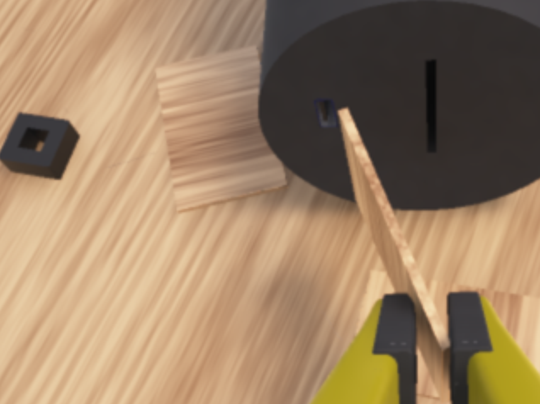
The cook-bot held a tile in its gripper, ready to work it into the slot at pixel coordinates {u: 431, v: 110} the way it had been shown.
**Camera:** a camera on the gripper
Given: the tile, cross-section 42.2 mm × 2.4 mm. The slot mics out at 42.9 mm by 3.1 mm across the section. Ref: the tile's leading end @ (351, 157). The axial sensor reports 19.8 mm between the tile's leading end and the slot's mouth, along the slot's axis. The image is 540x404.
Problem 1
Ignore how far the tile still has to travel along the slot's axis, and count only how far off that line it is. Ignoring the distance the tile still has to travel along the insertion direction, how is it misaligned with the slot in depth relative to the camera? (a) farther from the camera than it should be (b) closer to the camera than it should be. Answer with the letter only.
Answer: b

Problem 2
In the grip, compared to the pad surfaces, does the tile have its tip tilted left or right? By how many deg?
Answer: left, 21°

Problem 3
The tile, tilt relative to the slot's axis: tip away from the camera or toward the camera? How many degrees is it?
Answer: away, 2°

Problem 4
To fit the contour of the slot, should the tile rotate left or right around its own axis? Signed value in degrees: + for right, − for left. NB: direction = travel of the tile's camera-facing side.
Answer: 0

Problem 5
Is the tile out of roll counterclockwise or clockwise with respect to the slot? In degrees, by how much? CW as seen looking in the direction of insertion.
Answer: 0°

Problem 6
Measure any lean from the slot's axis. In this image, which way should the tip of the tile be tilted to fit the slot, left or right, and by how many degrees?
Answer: Right, 21 degrees

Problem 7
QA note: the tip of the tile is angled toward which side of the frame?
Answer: Left

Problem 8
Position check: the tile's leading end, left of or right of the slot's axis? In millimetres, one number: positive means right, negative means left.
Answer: -23

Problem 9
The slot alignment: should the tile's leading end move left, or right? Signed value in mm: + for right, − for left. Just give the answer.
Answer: 23
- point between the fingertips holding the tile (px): (431, 332)
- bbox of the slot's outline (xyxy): [425, 59, 436, 152]
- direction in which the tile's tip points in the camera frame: [-0.36, -0.86, 0.36]
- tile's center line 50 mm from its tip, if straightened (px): (348, 322)
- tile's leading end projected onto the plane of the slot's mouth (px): (352, 100)
